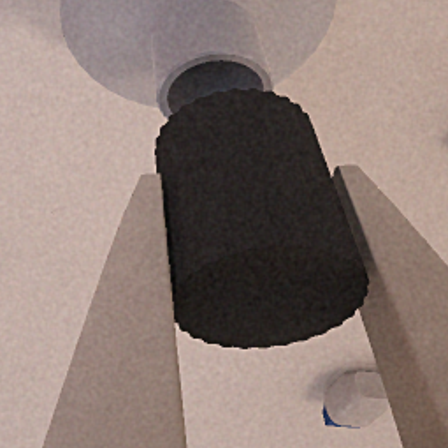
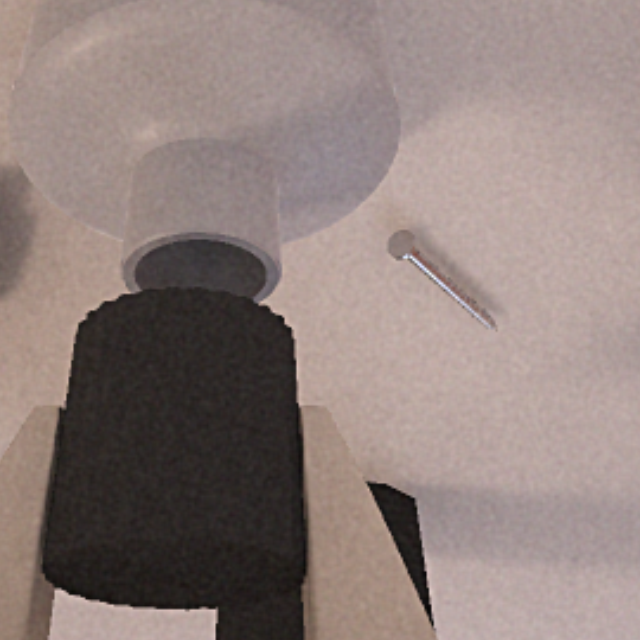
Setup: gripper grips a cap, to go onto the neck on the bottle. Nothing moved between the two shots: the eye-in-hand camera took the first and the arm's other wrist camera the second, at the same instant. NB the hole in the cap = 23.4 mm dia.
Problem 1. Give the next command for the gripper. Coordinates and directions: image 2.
Shift the cap 1.7 mm right and 0.9 mm away from the camera. Then slide it straight on.
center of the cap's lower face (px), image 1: (233, 144)
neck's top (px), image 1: (215, 95)
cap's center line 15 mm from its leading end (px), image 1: (251, 223)
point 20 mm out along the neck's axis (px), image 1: (234, 188)
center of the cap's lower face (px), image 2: (185, 343)
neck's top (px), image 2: (200, 277)
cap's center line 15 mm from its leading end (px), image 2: (180, 463)
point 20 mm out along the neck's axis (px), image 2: (196, 420)
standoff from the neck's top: 10.5 mm
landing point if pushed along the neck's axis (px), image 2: (188, 273)
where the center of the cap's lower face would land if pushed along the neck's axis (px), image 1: (223, 99)
